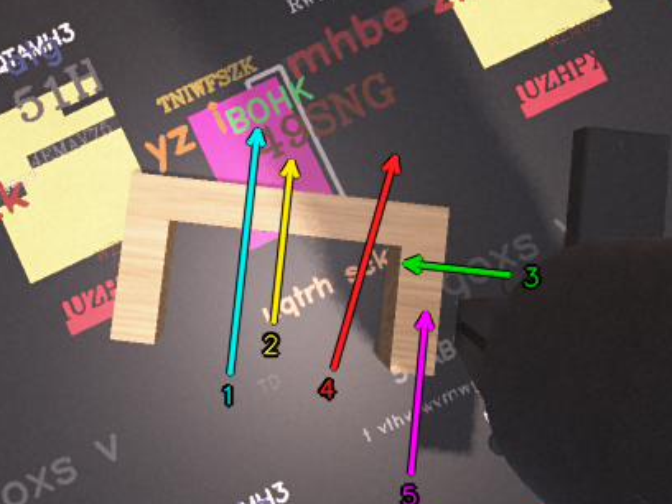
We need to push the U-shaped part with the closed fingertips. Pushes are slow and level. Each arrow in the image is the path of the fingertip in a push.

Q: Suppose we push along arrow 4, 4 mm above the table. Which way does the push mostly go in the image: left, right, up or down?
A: up

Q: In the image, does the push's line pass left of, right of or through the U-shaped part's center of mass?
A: Right of it

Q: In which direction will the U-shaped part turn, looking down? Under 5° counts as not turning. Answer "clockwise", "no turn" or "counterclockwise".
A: counterclockwise
